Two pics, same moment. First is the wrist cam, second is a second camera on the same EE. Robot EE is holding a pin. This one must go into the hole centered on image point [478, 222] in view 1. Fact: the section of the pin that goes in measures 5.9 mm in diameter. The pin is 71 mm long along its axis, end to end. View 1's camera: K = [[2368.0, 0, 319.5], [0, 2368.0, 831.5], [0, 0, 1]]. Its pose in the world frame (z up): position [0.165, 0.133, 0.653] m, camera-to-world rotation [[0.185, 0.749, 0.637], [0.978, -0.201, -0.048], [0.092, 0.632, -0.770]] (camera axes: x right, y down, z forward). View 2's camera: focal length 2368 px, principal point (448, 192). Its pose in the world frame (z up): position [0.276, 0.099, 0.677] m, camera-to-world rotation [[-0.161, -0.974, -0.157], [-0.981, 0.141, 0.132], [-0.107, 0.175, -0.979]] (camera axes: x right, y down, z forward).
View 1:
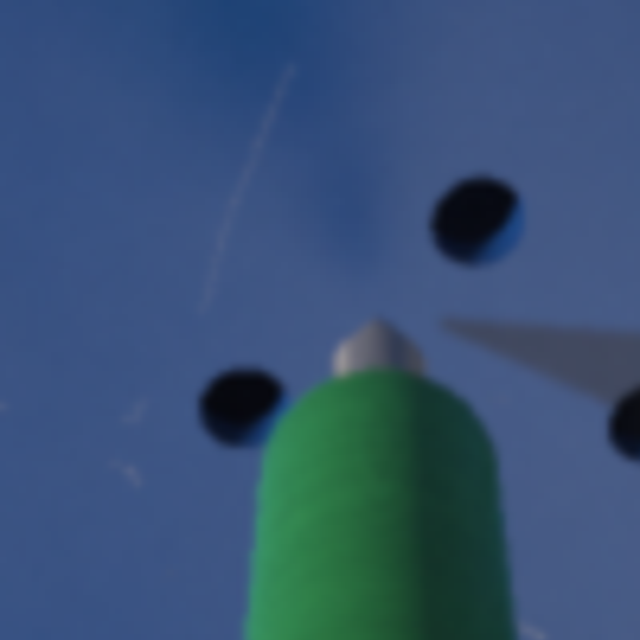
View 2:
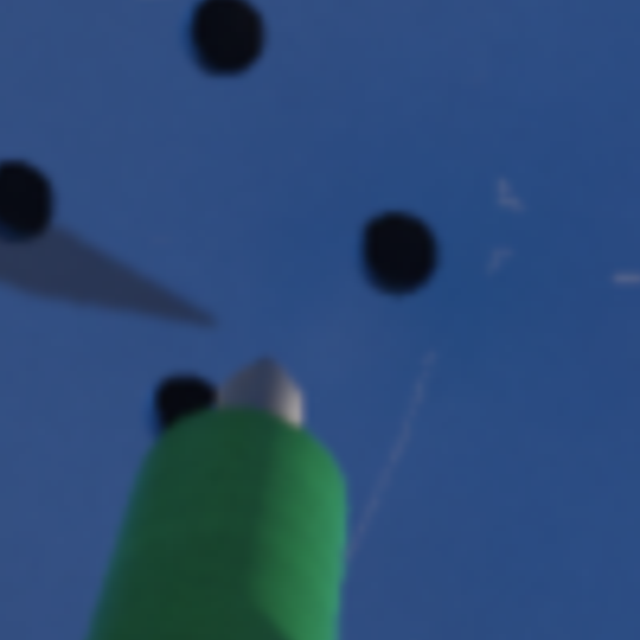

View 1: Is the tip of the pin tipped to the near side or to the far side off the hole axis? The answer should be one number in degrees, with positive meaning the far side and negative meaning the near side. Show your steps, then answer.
Tip at (379, 322)
30 mm back along its center line: (380, 517)
If it were straight, that would be at (438, 573)
The difference has a component of 66.5 px to the near side
At about 15.19 px/mm, that's 66.5 / 15.19 = 4.4 mm
Its rear end leans asin(4.4 / 30) = 8° that way, so its tip points to the far side
=> 8
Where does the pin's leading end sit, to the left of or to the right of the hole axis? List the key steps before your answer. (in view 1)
Tip at (379, 322), hole at (478, 222)
Gap along the axis ≈ 3.1 mm
Pushed straight in, it lands at (373, 301)
Its miss has a component of 122.0 px left
Scale that way ≈ 15.24 px/mm
Offset = 122.0 / 15.24 = 8.0 mm
=> Left
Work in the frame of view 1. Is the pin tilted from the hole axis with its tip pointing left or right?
Right
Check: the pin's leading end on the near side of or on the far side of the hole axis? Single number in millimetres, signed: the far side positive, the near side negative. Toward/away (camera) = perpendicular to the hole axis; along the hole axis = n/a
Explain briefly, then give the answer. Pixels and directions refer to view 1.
View 1: tip at (379, 322), hole at (478, 222)
View 2: tip at (268, 359), hole at (185, 414)
Let g be the gap along the axis, d the offset away from view 1's camera, and s the offset to the right in view 1
s ≈ -8.0 mm
In view 1 it looks 3.9 mm out along the axis: 0.45 g + 0.89 d + 0.05 s = 3.9
In view 2 it looks -6.8 mm out along the axis: 0.34 g - 0.56 d + 0.75 s = -6.8
Solving: g = 3.1 mm, d = 3.3 mm
=> 3.3
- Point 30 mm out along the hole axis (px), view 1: (555, 456)
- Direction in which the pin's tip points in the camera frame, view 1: [0.02, -0.54, 0.84]
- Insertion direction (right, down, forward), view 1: [-0.09, -0.63, 0.77]
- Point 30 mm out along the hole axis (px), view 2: (81, 543)
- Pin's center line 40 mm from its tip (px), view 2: (217, 617)
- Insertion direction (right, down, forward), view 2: [0.11, -0.17, 0.98]
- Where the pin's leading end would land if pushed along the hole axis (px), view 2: (276, 349)
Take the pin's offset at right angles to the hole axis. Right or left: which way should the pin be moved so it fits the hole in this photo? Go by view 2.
left
